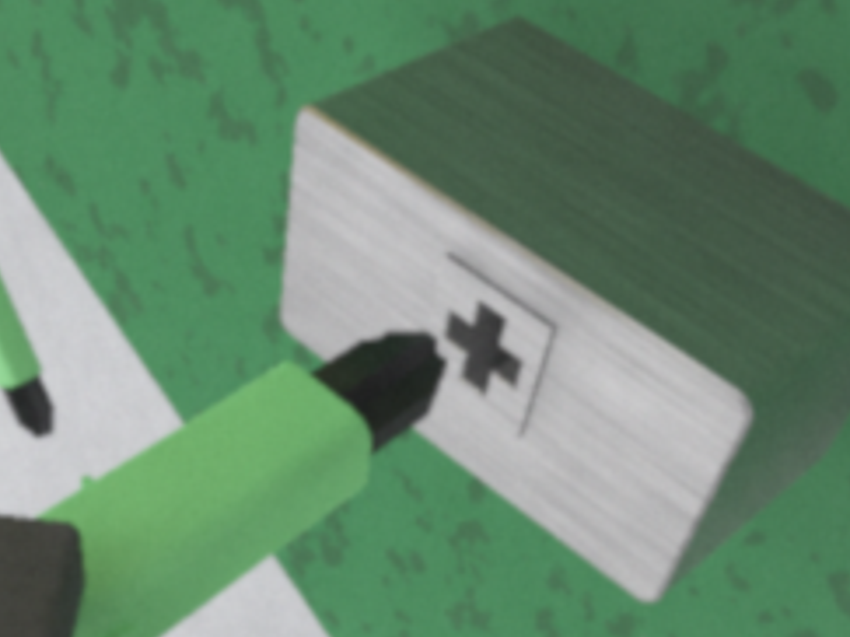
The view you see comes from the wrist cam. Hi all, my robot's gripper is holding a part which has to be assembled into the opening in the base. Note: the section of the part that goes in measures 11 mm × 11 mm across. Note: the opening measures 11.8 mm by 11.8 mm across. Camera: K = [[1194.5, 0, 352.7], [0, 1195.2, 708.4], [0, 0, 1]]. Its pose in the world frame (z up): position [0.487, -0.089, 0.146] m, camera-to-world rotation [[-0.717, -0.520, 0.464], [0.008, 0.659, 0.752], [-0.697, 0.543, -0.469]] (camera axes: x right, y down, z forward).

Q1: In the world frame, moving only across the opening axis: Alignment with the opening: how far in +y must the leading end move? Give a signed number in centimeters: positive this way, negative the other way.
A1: 0.60

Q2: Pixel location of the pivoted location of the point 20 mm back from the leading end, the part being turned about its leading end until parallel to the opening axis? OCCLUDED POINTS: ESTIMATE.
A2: [304, 429]

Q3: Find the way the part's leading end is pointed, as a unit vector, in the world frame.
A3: [-0.03, -0.09, -1.00]

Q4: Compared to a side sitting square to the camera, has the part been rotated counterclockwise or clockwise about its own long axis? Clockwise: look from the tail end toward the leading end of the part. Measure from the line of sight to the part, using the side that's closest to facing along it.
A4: counterclockwise

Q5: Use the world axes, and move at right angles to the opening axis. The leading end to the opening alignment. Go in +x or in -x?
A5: +x

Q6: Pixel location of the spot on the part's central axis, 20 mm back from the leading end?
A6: [302, 440]

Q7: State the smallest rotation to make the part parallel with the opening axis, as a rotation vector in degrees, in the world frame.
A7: [5, -2, 0]

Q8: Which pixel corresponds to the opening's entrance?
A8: [481, 350]

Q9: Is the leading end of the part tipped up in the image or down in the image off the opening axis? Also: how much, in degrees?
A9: 2° up

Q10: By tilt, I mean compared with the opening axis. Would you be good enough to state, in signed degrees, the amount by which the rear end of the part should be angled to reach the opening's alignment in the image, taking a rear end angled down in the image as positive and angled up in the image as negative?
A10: -2°

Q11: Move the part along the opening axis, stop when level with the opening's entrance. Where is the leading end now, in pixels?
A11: [498, 311]

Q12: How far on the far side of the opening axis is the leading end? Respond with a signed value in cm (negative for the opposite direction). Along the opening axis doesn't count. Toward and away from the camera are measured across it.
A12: -0.57

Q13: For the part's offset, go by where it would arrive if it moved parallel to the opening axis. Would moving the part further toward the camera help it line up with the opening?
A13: No

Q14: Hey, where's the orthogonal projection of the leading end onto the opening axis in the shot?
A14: [415, 391]

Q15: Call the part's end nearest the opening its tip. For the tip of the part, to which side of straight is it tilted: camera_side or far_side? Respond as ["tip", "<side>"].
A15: ["tip", "camera_side"]

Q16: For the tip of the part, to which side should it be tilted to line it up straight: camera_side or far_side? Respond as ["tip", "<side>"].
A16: ["tip", "far_side"]

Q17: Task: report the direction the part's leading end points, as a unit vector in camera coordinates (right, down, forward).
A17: [0.71, -0.58, 0.39]

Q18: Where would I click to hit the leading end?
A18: [430, 352]
